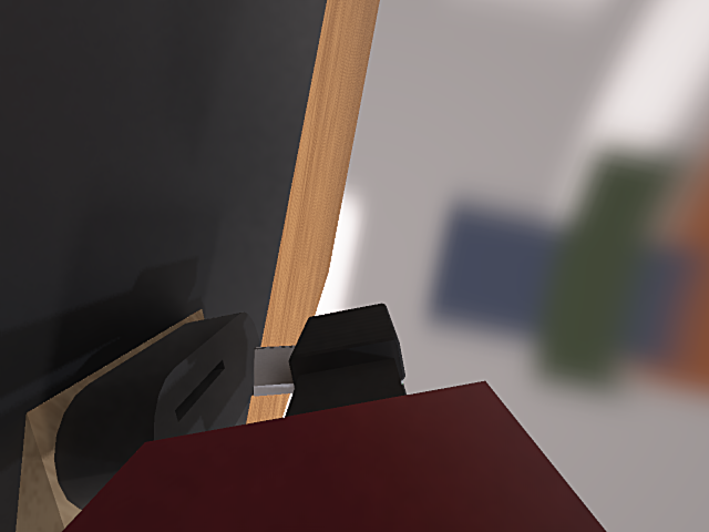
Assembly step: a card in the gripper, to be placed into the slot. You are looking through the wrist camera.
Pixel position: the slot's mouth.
[203, 386]
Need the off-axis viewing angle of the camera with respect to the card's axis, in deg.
89 degrees
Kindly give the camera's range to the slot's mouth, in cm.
8.9 cm
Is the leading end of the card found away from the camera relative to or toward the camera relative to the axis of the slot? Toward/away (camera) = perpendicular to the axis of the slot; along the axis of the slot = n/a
away
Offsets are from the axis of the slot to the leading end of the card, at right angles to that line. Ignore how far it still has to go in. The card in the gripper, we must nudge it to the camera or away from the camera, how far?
To the camera, 4.6 mm.
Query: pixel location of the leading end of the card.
[253, 368]
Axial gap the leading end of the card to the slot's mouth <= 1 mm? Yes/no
no
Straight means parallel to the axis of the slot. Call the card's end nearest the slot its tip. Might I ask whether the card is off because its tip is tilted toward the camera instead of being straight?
Yes
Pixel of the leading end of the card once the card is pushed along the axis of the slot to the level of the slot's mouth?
[212, 376]
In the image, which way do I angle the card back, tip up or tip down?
Tip down
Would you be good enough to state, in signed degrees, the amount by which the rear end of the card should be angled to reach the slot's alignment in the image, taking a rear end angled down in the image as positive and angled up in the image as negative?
-7°
